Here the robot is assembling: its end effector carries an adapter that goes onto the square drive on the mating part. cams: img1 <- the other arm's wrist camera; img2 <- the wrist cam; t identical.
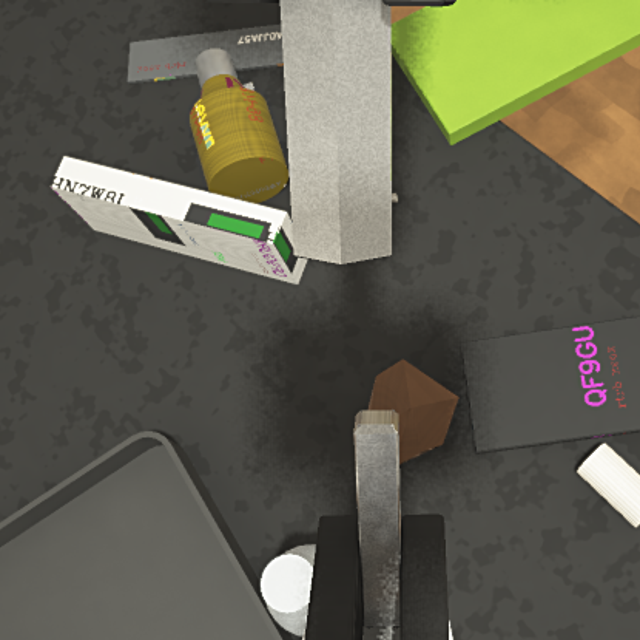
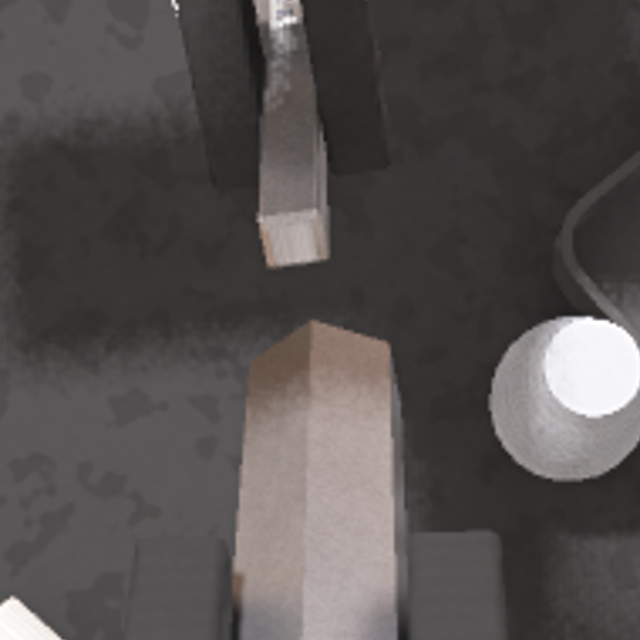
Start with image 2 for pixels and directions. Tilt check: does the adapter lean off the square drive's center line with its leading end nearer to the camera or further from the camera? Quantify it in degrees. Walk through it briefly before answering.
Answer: If it were straight, the adapter would be seen about 37° from end-on
It's seen about 37° from end-on
Its rear end leans 37 - 37 = 0°
=> 0°
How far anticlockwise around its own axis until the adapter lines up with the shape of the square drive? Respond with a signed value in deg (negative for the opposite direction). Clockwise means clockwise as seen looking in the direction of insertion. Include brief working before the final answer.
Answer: Across its leading end, its midline runs from (257, 392) to (395, 373)
Matched to the square drive, that would run from (257, 391) to (395, 374)
So it's rolled about 1° anticlockwise
=> -1
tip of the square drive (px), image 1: (376, 417)
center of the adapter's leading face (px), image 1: (344, 248)
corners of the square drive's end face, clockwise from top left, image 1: (359, 409), (394, 408), (393, 425), (357, 426)
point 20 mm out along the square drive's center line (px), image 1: (371, 287)
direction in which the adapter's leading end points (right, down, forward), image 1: [0.00, 0.90, 0.43]
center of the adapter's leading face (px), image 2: (326, 382)
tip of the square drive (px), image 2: (293, 244)
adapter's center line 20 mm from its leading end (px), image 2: (323, 532)
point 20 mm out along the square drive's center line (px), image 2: (292, 363)
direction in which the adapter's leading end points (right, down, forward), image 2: [-0.02, -0.54, 0.84]
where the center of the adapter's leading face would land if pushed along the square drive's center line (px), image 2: (323, 225)
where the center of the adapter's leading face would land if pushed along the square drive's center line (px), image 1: (352, 423)
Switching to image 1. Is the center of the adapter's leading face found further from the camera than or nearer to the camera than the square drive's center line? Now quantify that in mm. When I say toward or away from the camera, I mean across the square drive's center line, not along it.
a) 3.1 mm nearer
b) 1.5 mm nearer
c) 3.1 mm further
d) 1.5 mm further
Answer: b
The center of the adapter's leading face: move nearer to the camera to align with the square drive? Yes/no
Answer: no
